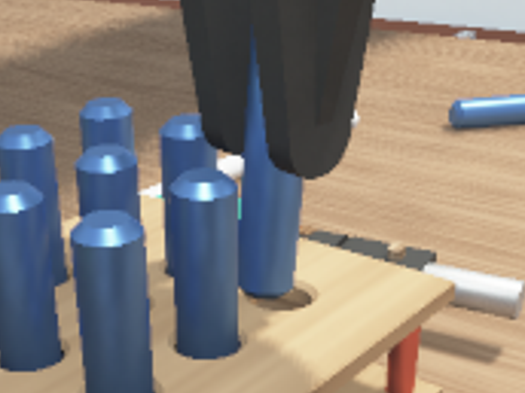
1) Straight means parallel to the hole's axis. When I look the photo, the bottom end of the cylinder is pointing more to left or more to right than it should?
left
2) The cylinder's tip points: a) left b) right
a
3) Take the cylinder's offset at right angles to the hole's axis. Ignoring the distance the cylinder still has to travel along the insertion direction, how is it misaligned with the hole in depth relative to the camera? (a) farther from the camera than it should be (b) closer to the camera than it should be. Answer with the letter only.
b
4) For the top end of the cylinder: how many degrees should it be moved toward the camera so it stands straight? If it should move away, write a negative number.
+6°
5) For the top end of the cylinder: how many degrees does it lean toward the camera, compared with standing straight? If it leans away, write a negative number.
-6°
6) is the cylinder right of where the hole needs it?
no
